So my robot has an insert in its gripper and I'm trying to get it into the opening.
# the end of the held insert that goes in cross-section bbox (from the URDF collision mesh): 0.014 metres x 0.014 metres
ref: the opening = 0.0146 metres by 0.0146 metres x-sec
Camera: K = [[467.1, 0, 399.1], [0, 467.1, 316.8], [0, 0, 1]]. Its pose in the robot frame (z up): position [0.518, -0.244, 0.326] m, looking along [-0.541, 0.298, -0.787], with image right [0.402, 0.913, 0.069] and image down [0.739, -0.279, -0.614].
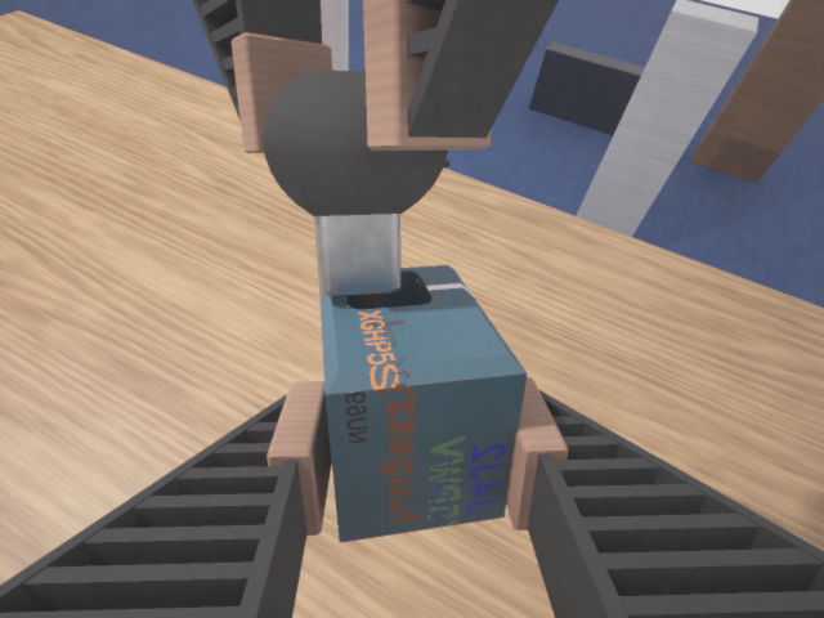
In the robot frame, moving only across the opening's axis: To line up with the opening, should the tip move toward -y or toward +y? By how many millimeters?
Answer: +y, 5 mm
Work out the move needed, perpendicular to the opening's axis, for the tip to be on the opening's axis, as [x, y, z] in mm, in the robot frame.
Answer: [1.3, 4.8, 0.0]
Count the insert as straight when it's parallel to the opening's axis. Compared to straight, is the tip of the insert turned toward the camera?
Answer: Yes
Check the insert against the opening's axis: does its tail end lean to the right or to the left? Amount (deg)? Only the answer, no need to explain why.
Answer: 0°
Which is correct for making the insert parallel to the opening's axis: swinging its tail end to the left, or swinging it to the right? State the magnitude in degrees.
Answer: 0°
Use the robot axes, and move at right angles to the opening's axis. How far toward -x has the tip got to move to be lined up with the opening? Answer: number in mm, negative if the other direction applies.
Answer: -1
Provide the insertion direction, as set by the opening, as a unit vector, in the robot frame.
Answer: [0.39, -0.10, -0.92]
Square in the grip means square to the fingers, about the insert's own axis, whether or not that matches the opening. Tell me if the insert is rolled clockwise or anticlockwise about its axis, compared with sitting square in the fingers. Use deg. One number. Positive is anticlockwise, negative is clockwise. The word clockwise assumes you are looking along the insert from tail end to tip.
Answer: -31
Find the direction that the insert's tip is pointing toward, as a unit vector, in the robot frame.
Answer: [0.52, -0.15, -0.84]
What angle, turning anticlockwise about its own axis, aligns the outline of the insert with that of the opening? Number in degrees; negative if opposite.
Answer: 1
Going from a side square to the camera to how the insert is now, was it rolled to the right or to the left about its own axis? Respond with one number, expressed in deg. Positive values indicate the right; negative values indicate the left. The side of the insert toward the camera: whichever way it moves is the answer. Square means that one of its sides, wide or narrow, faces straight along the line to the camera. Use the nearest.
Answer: 3
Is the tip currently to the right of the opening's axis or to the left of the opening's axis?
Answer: Left
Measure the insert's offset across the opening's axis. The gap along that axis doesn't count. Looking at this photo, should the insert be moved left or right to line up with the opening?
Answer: It should be moved right.
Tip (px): [358, 284]
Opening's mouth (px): [386, 288]
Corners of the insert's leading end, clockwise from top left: [321, 276], [390, 273], [400, 292], [321, 296]
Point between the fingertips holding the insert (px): [349, 151]
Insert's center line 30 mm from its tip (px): [351, 100]
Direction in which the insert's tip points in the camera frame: [0.01, 0.94, 0.33]
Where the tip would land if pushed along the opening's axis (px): [359, 290]
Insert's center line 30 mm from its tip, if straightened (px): [350, 100]
